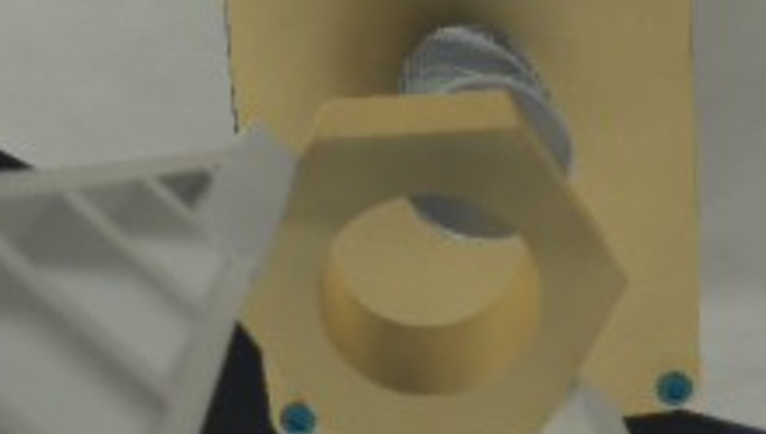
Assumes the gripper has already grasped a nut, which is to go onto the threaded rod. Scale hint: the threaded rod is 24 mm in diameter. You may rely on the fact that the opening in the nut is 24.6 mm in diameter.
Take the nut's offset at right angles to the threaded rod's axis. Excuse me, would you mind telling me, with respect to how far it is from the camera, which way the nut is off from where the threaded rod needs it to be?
Too far from the camera

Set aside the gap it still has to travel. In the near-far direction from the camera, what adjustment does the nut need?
Move it nearer the camera.

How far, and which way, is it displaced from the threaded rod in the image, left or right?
9.0 mm left

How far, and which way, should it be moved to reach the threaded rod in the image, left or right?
9.0 mm right

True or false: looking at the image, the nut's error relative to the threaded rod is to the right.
False
